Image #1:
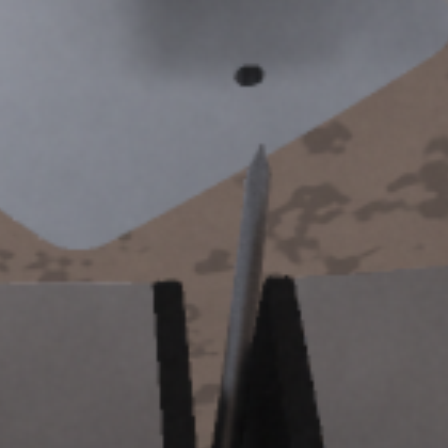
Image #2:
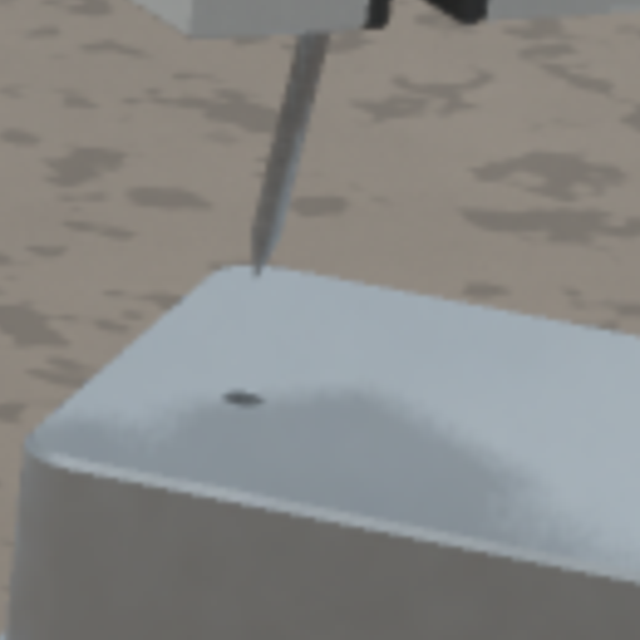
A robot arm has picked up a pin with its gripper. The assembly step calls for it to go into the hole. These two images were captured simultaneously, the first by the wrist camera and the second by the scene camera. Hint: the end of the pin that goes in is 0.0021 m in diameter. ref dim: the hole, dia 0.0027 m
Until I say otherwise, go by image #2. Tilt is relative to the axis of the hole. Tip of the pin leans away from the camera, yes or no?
No

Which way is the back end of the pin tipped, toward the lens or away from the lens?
Away from the lens

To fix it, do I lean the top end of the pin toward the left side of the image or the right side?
Left side
